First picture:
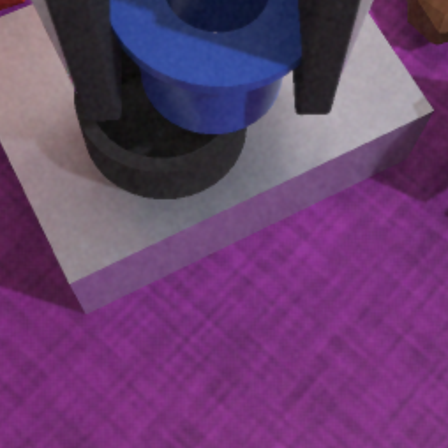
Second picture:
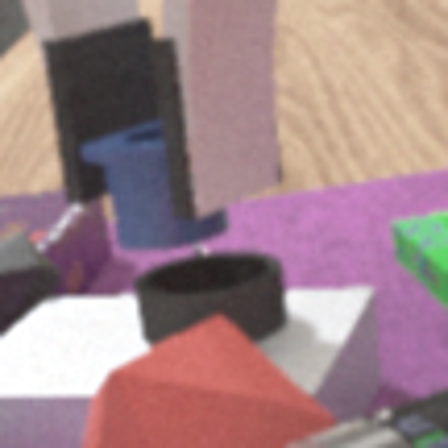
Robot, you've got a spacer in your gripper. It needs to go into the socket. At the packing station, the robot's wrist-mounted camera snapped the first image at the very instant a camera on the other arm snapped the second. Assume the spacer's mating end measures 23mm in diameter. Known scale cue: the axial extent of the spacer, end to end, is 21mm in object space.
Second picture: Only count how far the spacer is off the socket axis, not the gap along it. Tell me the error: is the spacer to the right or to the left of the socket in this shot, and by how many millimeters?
To the left, 5.5 millimeters
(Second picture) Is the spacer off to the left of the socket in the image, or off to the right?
It's off to the left.
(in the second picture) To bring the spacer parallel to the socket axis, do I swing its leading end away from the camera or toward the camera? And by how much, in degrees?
away, 1 degree
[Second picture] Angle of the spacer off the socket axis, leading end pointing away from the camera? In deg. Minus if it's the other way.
-1
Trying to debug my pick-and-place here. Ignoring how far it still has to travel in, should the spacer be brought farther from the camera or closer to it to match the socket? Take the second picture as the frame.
Closer
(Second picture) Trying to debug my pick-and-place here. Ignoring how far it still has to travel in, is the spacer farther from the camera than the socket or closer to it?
Farther
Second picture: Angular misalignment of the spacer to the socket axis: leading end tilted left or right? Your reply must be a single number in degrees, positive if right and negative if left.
0
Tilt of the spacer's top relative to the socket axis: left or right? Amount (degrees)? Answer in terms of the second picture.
0 degrees
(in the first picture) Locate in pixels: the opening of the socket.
(162, 92)
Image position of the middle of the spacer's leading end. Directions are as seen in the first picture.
(212, 70)
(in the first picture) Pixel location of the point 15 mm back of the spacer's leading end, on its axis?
(215, 13)
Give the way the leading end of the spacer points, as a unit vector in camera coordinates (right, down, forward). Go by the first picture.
[-0.06, 0.31, 0.95]
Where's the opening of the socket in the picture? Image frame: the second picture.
(206, 273)
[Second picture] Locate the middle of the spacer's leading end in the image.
(173, 234)
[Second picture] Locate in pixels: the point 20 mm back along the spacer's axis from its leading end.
(158, 138)
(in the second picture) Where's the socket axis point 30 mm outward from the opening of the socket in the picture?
(185, 126)
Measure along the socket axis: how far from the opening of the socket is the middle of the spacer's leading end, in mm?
7.3 mm
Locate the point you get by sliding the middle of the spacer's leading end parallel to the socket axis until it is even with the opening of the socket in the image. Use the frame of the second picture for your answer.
(178, 268)
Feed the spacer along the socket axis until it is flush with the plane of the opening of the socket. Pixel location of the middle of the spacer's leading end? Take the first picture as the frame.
(211, 93)
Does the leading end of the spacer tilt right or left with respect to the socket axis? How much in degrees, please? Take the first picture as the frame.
left, 1 degree
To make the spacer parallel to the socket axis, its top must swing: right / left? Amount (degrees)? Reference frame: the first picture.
left, 1 degree
